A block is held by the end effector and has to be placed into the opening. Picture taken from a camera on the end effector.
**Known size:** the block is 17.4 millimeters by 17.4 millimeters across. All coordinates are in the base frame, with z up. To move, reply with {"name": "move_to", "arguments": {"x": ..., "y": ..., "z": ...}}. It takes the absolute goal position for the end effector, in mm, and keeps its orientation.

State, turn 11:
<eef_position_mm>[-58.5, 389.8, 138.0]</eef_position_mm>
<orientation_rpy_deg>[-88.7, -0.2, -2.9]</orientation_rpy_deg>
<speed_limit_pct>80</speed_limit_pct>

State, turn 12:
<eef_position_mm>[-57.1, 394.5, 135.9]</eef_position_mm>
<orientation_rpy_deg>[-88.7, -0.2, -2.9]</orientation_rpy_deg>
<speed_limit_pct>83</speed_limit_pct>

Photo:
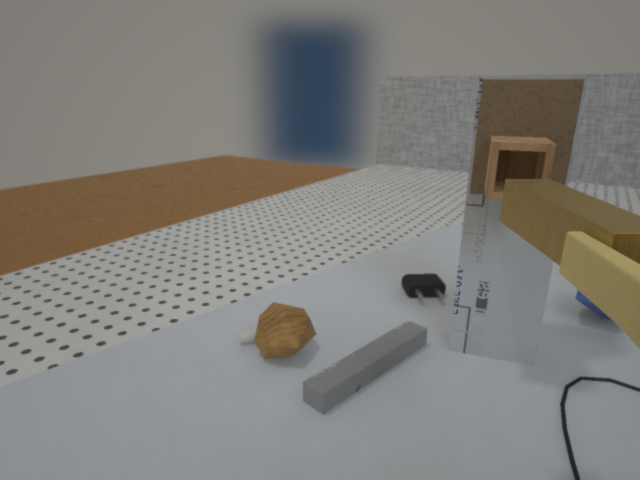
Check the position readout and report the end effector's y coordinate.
394.5 mm
